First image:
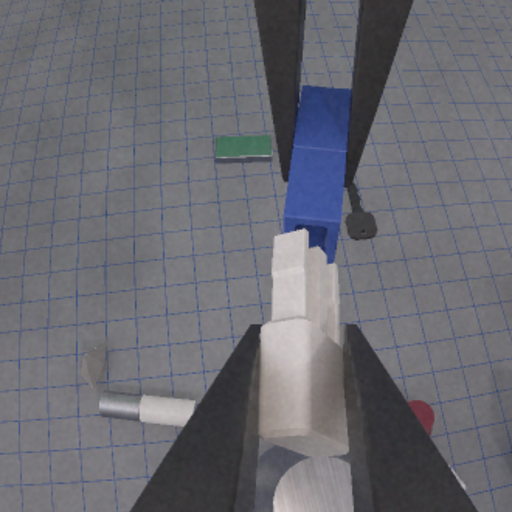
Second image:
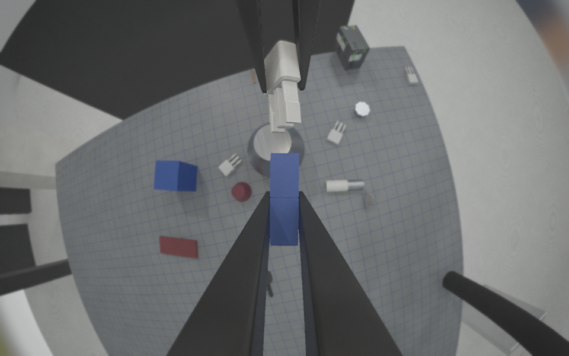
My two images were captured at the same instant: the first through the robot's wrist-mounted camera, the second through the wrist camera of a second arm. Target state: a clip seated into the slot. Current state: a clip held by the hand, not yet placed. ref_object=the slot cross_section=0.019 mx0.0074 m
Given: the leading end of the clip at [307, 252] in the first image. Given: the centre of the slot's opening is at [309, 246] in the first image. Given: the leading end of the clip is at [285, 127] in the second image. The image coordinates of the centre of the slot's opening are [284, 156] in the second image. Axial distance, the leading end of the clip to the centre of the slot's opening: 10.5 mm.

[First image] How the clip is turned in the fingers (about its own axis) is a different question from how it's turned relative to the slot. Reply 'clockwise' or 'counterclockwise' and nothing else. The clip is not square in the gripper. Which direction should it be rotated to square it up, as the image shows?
clockwise
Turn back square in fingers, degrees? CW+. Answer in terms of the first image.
+25°
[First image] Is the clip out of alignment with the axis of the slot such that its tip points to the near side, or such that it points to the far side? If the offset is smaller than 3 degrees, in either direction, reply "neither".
neither
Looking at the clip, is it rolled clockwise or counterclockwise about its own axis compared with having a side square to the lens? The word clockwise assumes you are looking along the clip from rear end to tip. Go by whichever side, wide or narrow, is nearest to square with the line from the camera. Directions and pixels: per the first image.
counterclockwise
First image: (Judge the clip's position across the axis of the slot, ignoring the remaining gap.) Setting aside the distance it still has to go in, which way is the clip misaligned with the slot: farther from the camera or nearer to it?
Nearer
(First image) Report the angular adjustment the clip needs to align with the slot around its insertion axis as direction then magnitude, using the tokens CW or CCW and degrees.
CW 27
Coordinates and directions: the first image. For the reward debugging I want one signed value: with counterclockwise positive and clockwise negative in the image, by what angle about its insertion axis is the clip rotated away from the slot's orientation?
27°
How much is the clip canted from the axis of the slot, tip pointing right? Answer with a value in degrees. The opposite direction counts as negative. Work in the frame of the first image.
-5
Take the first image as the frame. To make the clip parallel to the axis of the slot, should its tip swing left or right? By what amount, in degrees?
5 degrees right
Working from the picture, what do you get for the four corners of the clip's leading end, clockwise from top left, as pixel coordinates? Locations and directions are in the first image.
[273, 236], [305, 228], [338, 266], [309, 273]
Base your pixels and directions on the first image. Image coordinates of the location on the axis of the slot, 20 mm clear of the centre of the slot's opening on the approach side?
[301, 324]
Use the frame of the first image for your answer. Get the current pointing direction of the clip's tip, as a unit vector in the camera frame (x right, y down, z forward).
[0.00, -0.89, 0.46]
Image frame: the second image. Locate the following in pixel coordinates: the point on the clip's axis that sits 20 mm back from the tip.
[281, 87]
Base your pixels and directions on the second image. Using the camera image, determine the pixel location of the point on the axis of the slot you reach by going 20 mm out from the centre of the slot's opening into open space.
[285, 119]
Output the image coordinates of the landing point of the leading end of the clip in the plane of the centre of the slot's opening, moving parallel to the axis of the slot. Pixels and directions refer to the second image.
[285, 151]
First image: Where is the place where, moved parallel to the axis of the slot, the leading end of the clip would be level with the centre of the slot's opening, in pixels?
[312, 209]
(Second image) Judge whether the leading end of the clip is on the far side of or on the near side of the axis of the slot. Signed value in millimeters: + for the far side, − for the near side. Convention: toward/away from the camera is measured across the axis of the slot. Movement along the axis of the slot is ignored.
-16
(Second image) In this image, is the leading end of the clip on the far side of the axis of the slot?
no
